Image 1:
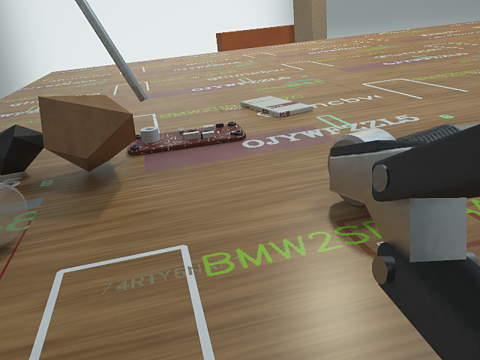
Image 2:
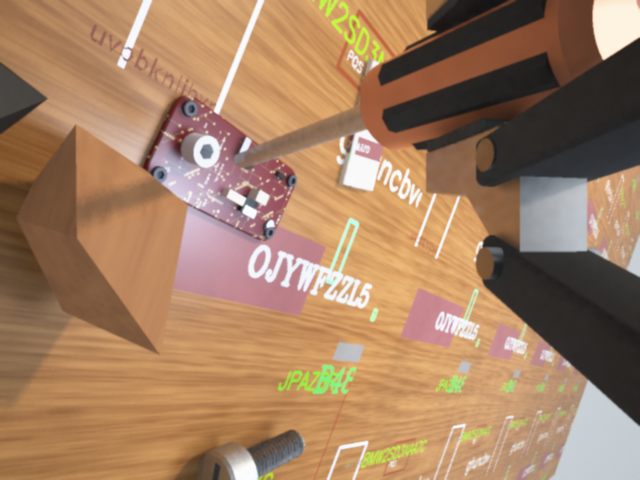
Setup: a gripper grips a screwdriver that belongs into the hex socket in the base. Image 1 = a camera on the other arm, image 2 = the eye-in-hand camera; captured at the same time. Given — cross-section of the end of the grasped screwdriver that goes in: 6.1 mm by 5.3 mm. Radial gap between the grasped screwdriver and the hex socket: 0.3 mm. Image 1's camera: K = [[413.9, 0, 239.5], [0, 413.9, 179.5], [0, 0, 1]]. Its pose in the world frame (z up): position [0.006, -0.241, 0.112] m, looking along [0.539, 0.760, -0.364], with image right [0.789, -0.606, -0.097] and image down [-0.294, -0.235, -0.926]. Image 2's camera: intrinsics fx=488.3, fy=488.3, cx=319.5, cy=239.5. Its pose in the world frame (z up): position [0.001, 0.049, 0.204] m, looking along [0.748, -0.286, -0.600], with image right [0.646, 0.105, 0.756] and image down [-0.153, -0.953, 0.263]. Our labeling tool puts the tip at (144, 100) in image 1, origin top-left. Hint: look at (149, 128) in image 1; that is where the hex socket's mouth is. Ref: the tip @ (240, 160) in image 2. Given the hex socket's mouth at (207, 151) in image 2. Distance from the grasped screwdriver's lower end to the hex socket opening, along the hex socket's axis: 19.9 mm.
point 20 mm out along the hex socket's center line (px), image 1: (143, 100)
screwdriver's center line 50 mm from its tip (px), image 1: (100, 31)
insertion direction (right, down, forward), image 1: [0.10, 0.93, 0.36]
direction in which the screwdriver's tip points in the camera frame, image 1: [0.50, 0.83, 0.26]
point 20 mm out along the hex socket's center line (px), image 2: (240, 160)
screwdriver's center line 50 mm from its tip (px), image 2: (310, 136)
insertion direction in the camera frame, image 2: [-0.76, -0.26, 0.60]
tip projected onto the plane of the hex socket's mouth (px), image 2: (207, 152)
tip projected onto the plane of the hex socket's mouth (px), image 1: (149, 128)
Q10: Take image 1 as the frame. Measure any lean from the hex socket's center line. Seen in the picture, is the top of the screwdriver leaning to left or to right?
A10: left
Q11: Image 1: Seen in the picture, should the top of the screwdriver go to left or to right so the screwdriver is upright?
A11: right
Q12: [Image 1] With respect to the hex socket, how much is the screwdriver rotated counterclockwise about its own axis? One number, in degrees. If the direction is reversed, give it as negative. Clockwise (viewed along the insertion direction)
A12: 21.1
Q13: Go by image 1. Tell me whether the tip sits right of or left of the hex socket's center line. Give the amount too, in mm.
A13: right, 0.2 mm
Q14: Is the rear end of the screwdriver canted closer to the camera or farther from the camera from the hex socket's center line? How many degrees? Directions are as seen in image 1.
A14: farther, 9.8 degrees
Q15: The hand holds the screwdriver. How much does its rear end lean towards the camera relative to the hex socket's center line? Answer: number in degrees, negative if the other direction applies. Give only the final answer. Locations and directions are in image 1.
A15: -9.8
